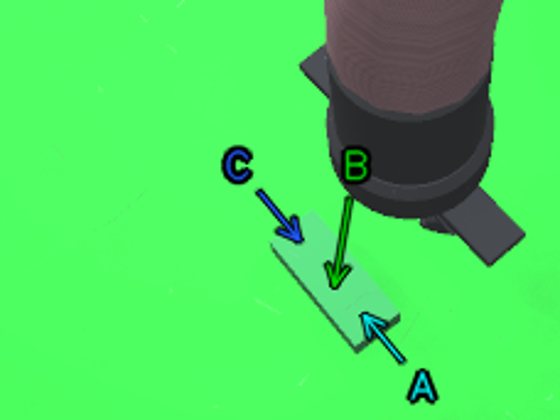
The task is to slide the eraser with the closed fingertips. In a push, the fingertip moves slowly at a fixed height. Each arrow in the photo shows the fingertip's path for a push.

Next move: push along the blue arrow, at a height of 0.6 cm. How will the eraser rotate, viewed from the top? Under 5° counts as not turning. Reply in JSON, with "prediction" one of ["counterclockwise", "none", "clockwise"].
{"prediction": "none"}

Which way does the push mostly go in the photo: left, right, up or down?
down
